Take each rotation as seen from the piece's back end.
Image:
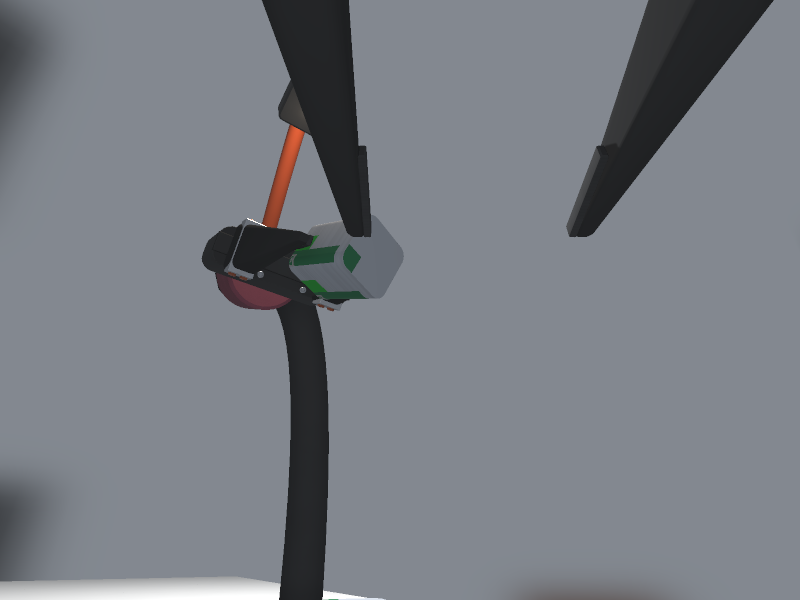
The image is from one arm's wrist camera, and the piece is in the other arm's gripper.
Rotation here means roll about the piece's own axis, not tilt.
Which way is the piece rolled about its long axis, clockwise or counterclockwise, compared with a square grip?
Counterclockwise

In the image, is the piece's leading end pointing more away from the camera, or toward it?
Toward

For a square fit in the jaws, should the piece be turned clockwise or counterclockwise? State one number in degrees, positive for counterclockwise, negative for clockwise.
-18
